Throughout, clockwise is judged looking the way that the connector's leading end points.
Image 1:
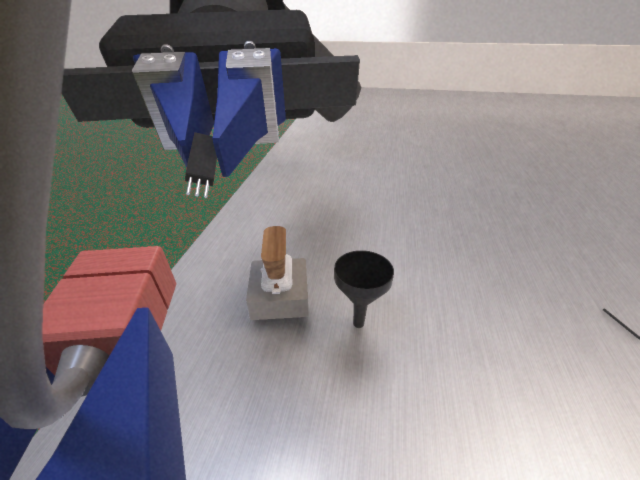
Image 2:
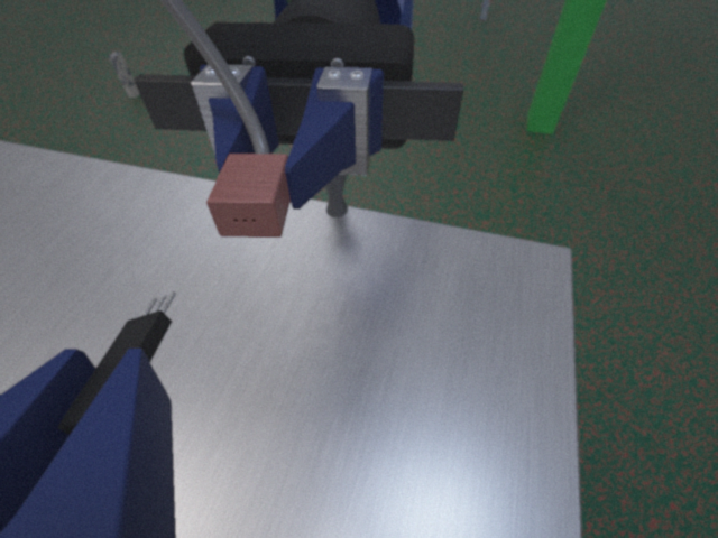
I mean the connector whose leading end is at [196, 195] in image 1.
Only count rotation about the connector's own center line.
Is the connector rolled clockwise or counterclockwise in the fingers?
counterclockwise
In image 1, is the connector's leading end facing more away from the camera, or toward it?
toward
